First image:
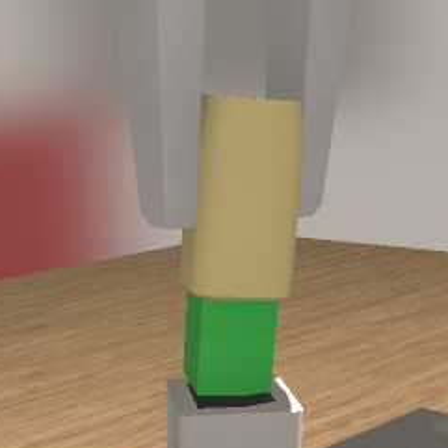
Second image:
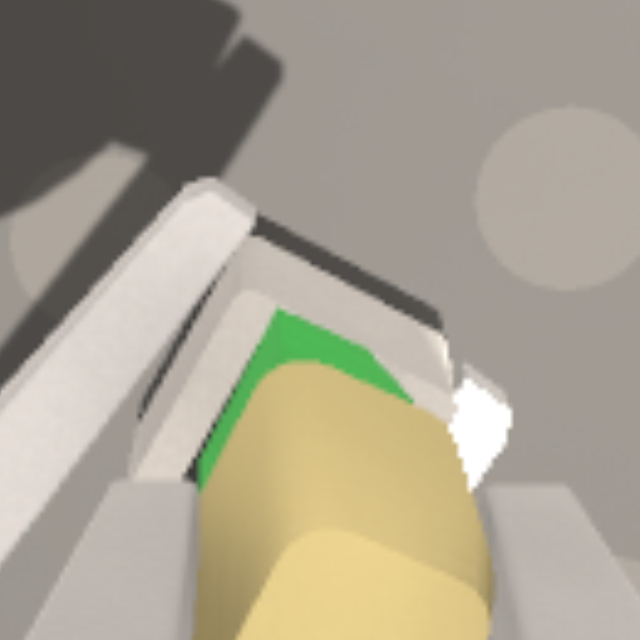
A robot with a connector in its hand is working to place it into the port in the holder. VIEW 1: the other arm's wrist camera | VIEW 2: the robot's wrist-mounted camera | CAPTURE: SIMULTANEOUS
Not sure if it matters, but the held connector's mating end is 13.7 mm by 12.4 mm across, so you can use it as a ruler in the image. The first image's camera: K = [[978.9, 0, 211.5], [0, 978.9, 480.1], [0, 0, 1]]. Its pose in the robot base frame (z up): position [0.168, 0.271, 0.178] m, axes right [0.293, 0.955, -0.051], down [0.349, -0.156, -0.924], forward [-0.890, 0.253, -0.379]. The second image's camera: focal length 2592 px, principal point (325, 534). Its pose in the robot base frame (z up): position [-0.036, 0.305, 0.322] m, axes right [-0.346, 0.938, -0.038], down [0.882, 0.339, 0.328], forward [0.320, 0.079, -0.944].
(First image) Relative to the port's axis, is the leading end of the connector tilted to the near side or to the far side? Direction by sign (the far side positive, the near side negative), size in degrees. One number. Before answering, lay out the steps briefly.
If it were straight, the connector would be seen about 74° from end-on
It's seen about 74° from end-on
Its tail end leans 74 - 74 = 0°
=> 0
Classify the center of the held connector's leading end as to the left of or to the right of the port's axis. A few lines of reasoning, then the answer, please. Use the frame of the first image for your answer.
Leading end at (226, 384), port at (231, 393)
Gap along the axis ≈ 0.5 mm
Pushed straight in, it lands at (226, 387)
Its miss has a component of 4.4 px left
Scale that way ≈ 6.14 px/mm
Offset = 4.4 / 6.14 = 0.7 mm
=> Left
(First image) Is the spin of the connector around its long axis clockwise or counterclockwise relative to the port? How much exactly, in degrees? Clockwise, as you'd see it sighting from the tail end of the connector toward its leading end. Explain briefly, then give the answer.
Across its leading end, its midline runs from (189, 384) to (263, 384)
Matched to the port, that would run from (189, 383) to (263, 384)
So it's rolled about 2° counterclockwise
=> 2° counterclockwise
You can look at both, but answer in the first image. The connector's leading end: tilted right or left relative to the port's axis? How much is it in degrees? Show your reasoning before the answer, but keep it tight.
Leading end at (226, 384)
30 mm back along its center line: (240, 195)
If it were straight, that would be at (228, 195)
The difference has a component of 11.5 px right
At about 6.54 px/mm, that's 11.5 / 6.54 = 1.8 mm
Its tail end leans asin(1.8 / 30) = 3° that way, so its leading end points left
=> 3° left
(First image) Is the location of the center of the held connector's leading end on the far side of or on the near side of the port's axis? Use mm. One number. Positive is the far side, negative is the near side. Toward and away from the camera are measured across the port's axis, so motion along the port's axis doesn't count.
3.7
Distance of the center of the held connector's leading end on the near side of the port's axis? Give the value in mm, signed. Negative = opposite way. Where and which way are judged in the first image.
-3.7
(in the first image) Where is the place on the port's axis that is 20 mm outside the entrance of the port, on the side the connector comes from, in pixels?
(232, 268)
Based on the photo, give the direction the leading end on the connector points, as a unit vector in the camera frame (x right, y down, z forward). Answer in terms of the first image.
[-0.06, 0.93, 0.37]
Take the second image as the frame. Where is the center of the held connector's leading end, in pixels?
(310, 417)
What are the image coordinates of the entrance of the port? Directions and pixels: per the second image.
(288, 455)
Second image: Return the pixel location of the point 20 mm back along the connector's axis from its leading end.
(326, 515)
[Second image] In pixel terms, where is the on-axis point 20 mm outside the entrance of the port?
(287, 549)
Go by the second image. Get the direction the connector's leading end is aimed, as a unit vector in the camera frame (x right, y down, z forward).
[-0.06, -0.38, 0.92]
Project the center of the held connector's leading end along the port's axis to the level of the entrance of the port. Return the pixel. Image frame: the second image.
(310, 414)
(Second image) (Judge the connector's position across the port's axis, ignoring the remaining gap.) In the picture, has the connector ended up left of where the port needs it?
No
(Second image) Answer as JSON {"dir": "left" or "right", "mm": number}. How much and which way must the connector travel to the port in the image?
{"dir": "left", "mm": 1.7}
